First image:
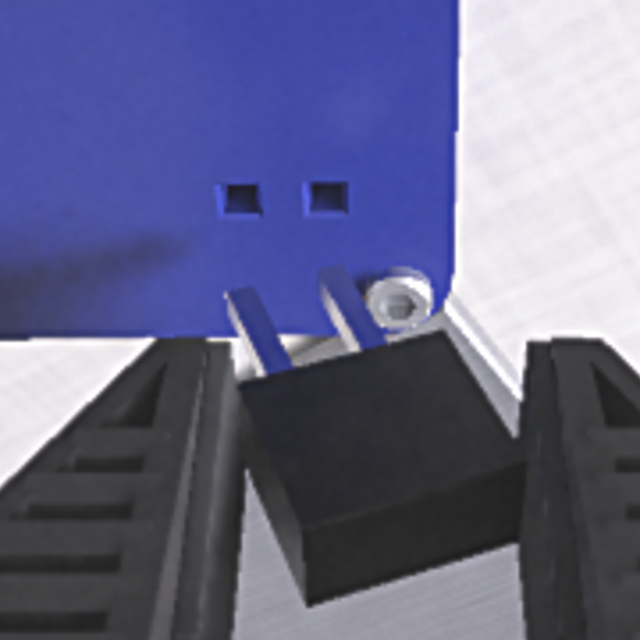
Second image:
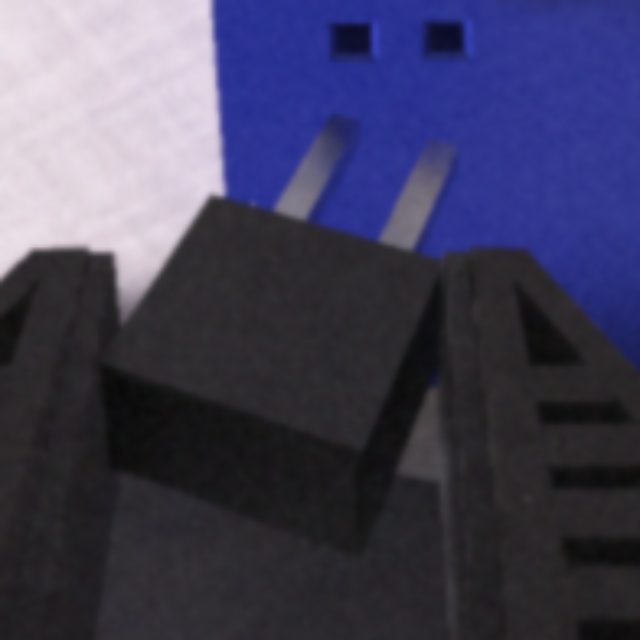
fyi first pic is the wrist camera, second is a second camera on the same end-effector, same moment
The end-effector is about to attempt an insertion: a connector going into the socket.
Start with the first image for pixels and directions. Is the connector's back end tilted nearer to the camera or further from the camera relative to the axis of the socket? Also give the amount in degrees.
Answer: 3° nearer
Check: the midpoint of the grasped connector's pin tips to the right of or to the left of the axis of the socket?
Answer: right
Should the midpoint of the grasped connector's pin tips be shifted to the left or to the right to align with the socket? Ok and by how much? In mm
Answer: 1 mm left
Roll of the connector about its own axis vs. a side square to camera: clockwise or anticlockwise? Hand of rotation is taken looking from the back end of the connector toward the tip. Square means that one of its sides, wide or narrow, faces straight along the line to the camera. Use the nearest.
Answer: clockwise
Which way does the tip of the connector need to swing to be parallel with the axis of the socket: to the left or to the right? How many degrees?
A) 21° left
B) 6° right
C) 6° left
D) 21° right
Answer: D
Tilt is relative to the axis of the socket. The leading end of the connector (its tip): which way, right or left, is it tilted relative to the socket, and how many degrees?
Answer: Left, 21°
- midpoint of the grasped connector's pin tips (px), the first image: (285, 288)
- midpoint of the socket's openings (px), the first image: (282, 201)
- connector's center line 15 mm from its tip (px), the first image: (345, 402)
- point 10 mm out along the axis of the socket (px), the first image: (276, 270)
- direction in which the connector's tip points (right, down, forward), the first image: [-0.36, -0.66, 0.66]
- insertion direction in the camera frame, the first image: [0.00, -0.72, 0.69]
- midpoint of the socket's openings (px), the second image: (400, 40)
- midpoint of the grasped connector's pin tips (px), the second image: (394, 141)
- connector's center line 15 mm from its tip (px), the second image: (321, 282)
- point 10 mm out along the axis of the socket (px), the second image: (404, 118)
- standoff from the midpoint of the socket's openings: 12 mm
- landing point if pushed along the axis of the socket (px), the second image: (390, 42)
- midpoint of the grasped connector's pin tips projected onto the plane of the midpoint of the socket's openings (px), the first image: (291, 200)
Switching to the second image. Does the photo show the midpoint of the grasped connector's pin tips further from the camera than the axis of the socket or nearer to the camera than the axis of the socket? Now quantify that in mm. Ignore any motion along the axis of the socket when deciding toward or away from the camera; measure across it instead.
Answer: 0 mm
